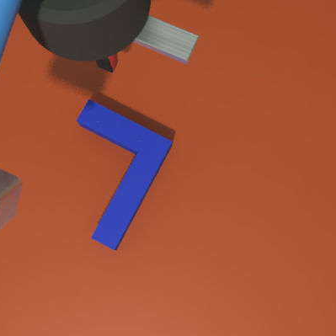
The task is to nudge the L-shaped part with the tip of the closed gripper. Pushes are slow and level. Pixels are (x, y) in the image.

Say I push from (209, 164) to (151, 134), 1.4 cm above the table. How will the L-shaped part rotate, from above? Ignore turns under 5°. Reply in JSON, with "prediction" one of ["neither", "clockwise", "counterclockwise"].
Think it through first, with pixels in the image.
In the image, it goes mostly left.
The center of mass is at (126, 167).
The push's line passes above the center of mass.
Pushing left, above the center of mass, turns it counterclockwise.
Answer: {"prediction": "counterclockwise"}
